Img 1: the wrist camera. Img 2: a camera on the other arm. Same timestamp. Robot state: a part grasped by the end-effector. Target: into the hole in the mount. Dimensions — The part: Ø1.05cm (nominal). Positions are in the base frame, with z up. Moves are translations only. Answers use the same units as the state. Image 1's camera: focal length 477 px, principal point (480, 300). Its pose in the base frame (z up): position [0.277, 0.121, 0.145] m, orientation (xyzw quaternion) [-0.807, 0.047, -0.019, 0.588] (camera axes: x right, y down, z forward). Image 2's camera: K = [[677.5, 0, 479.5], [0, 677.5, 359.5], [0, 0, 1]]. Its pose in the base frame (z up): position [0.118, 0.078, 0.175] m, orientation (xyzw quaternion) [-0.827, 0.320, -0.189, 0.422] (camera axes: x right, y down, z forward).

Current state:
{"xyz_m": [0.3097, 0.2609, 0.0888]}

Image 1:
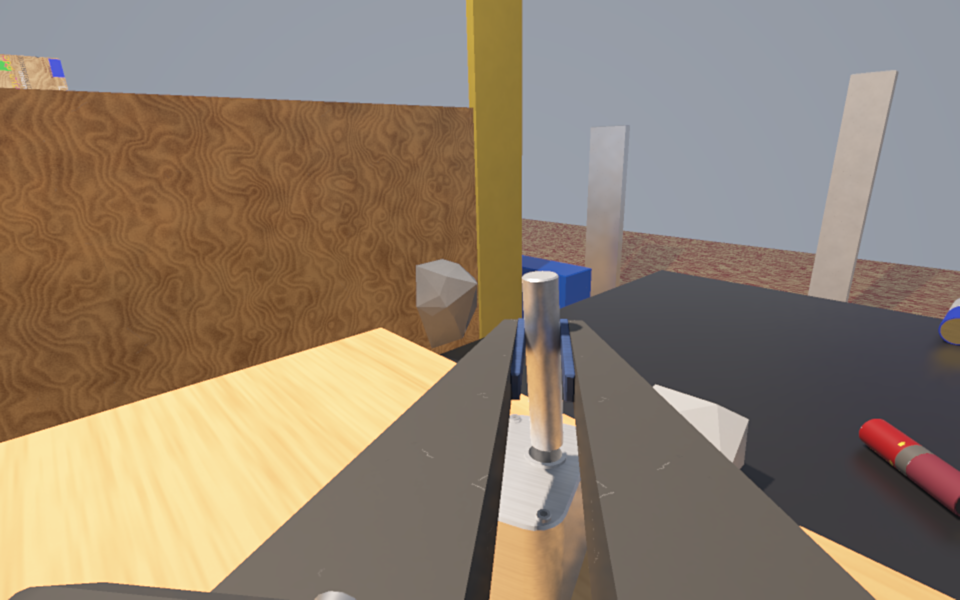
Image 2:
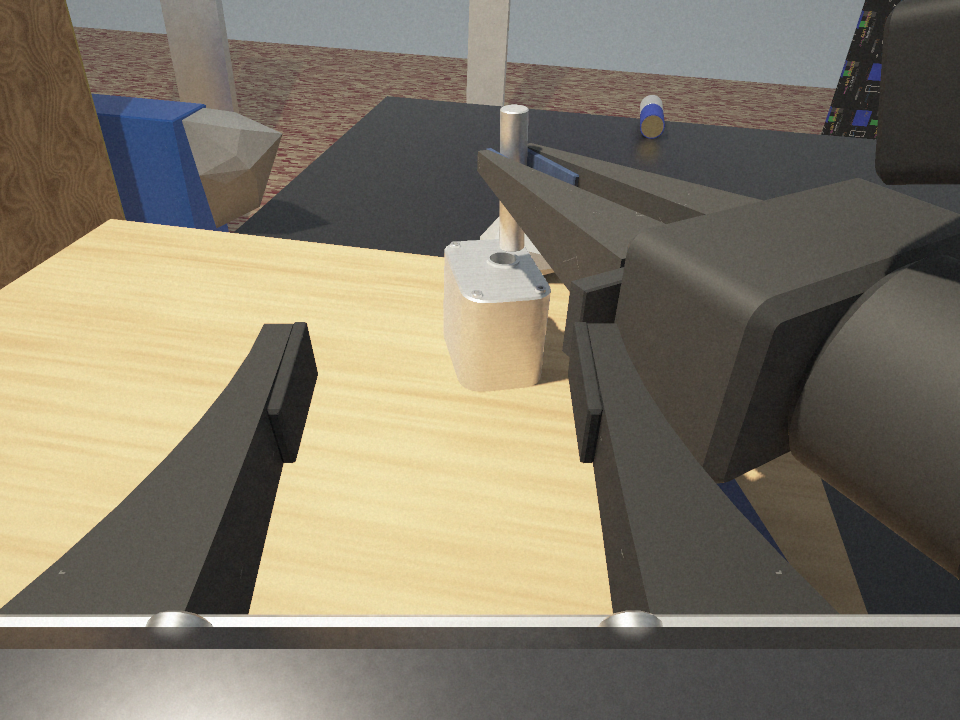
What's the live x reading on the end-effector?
0.3097
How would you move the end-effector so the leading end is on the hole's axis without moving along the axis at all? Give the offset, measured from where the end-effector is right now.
[0.0006, 0.0051, 0.0000]
